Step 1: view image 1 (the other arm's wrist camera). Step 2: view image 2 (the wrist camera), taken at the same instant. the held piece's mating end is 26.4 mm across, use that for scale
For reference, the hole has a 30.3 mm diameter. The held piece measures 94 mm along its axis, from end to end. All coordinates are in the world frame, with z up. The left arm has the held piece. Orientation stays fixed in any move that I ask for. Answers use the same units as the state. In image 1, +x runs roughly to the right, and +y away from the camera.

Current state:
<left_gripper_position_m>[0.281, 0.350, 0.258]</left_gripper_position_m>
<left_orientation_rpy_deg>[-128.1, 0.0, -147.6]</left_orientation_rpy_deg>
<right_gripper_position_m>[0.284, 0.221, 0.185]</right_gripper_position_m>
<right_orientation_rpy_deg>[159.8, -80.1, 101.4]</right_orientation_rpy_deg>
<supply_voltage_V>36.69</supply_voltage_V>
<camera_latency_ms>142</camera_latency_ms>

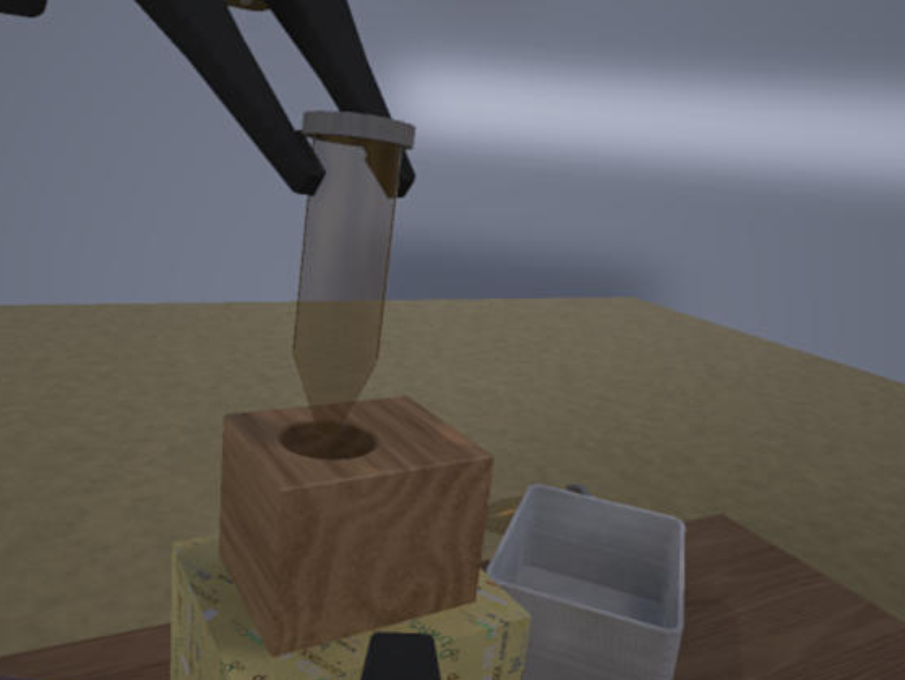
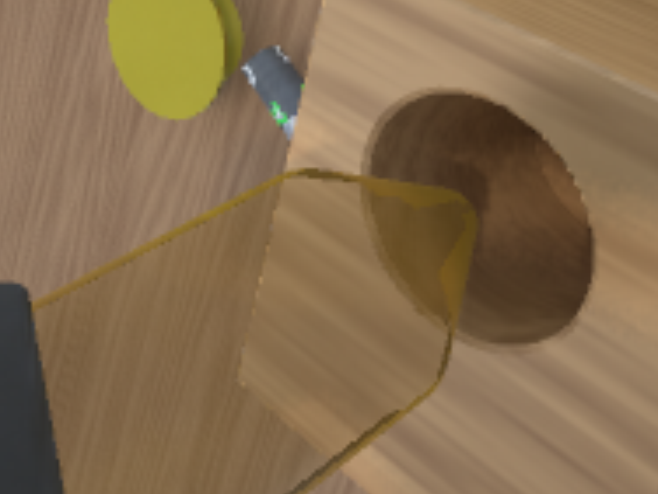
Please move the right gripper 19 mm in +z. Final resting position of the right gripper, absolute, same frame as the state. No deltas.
[0.284, 0.221, 0.204]
